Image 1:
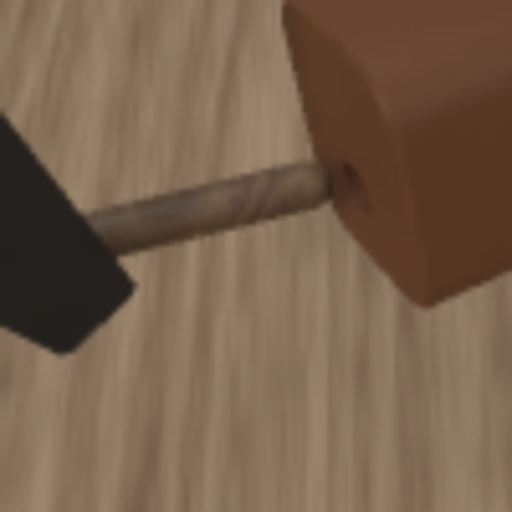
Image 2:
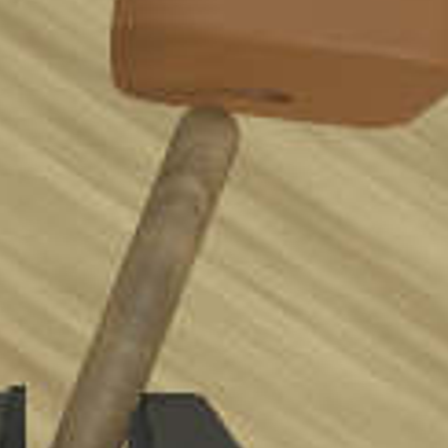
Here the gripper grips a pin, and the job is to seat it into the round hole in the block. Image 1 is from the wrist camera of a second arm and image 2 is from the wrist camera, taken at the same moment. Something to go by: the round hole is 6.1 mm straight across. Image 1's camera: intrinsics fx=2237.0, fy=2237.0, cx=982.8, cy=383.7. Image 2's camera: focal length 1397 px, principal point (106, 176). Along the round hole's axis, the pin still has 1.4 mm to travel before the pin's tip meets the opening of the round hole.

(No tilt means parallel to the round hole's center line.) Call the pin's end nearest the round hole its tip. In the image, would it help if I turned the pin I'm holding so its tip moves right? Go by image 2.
No

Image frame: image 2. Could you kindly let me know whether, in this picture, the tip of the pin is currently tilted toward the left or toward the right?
The tip is tilted toward the right.
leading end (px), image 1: (332, 179)
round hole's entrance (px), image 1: (357, 188)
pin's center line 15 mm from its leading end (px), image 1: (192, 213)
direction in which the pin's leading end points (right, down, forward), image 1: [0.92, -0.27, 0.30]
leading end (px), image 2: (219, 107)
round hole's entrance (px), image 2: (257, 95)
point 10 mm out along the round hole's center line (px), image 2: (243, 215)
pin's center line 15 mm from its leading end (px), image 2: (152, 277)
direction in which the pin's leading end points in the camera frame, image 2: [0.37, -0.92, 0.10]
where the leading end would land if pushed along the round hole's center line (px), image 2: (221, 90)
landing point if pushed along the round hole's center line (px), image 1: (344, 174)
